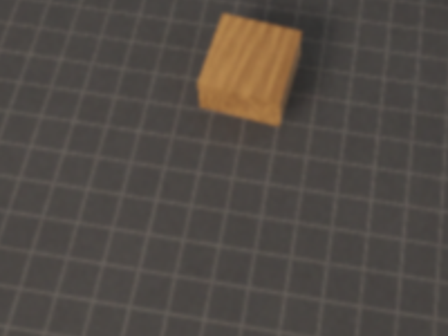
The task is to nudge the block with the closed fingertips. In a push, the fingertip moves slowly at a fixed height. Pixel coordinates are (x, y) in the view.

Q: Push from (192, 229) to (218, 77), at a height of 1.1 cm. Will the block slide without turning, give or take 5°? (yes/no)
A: no
